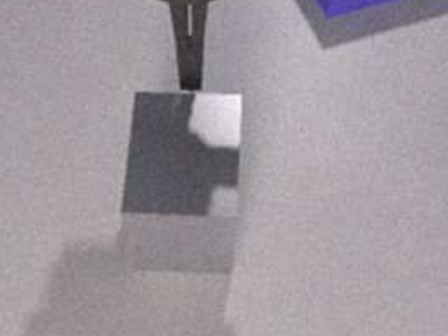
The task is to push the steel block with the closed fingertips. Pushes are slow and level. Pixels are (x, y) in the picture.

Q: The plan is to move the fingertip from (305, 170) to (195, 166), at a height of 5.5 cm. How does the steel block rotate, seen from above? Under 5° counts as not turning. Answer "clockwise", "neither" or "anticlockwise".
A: neither
